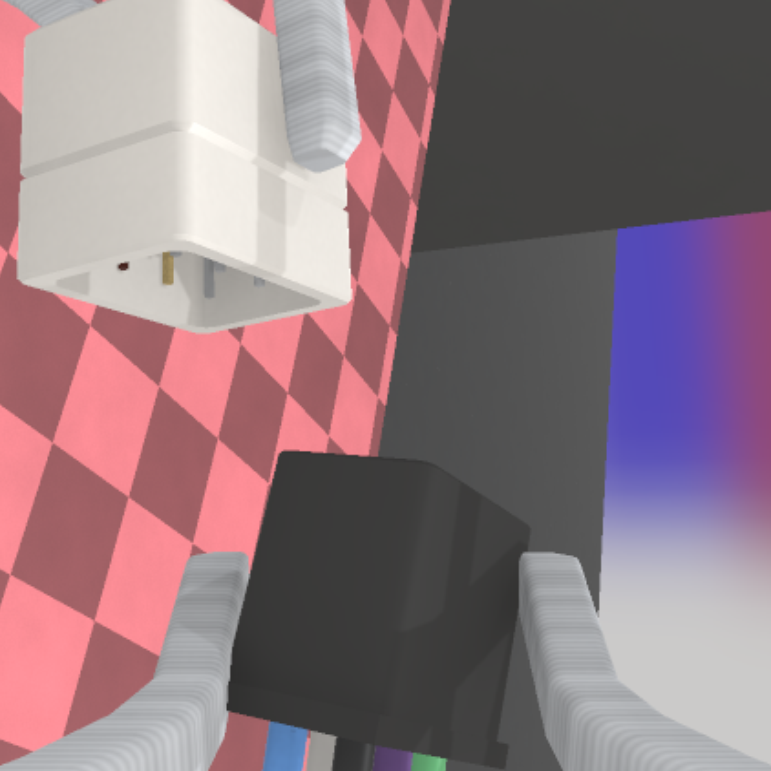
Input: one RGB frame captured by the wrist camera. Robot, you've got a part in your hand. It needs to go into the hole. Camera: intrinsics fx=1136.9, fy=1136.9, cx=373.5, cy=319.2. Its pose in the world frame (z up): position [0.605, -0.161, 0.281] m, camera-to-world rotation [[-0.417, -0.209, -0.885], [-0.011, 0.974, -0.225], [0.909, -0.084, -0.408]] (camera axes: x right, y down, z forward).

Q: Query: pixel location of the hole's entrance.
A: x=193, y=293
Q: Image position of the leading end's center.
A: x=410, y=490
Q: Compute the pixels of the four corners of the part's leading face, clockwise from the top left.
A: x=272, y=447, x=431, y=459, x=536, y=528, x=394, y=513
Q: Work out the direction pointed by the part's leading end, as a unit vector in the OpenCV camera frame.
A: [0.20, -0.92, 0.33]
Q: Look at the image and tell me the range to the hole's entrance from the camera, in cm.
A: 10.5 cm
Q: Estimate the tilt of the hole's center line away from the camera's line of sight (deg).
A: 74 degrees
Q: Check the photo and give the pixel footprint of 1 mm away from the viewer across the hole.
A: 3.2
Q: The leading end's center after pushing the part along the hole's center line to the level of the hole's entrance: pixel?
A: x=398, y=274
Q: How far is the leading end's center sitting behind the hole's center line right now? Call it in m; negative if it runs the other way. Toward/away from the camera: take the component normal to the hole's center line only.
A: -0.004
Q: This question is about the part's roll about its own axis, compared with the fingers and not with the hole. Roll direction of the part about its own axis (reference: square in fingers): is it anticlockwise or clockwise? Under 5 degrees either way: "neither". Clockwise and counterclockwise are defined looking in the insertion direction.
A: Anticlockwise
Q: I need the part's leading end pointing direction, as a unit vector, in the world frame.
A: [-0.18, -0.97, 0.13]
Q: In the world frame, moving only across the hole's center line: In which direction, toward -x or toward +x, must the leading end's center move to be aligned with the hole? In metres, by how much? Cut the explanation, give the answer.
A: +x, 0.005 m
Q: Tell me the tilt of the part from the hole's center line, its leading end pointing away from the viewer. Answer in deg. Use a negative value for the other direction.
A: 4
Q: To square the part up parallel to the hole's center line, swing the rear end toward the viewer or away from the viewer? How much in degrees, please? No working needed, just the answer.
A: Away, 4 degrees
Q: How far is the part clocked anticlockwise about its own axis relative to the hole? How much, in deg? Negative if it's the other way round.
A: -1
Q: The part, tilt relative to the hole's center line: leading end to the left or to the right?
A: Right
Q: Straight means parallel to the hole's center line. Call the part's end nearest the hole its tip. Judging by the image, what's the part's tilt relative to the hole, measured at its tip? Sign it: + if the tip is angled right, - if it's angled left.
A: 15°
